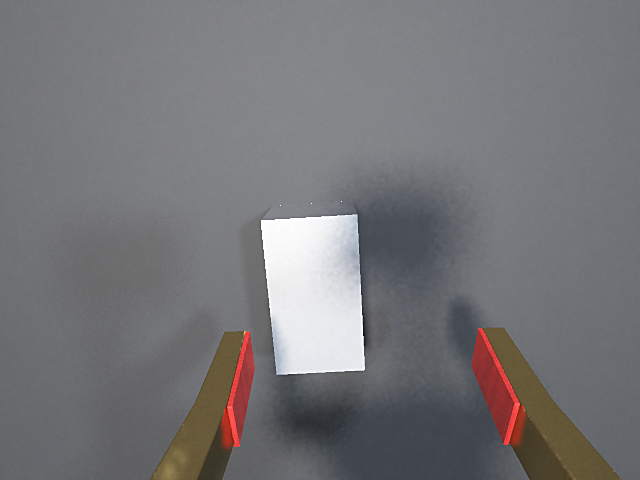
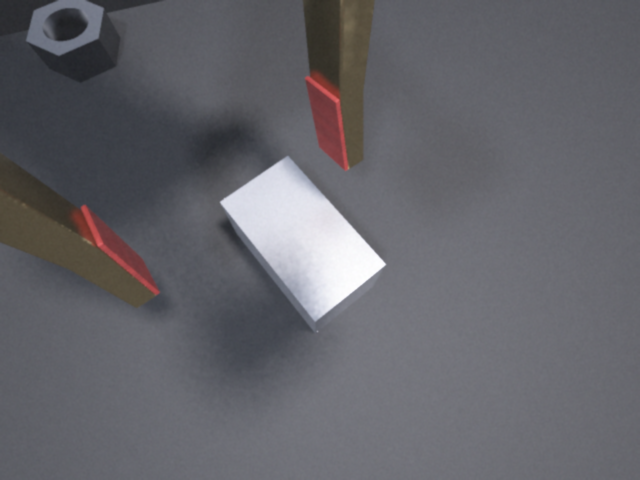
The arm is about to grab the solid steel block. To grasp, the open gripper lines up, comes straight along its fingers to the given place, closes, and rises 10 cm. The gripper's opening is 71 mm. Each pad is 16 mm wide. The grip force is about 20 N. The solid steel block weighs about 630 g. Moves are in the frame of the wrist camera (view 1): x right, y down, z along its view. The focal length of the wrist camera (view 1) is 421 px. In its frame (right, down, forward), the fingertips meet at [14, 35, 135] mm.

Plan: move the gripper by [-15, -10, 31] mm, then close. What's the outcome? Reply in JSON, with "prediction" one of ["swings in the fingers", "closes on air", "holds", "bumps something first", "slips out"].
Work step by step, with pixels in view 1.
Open fingertips: [227, 305] and [407, 302]
Their height above the table: 32 mm
Way in: clear.
The fingers overlap it by 6 mm from their tips.
Width at the pads: 35 mm
Once gripped, the pads press on it head-on.
Weight: about 630 g
Center of mass: [316, 282]
The pads can hold that.
Answer: {"prediction": "holds"}

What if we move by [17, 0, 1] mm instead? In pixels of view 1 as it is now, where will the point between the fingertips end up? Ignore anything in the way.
[414, 347]

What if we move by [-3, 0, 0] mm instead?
[352, 348]

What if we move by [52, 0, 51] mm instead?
[469, 318]

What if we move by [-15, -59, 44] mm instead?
[316, 184]

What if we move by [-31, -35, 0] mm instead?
[265, 240]

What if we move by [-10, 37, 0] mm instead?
[330, 462]

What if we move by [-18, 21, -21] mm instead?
[305, 445]

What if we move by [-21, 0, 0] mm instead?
[296, 348]
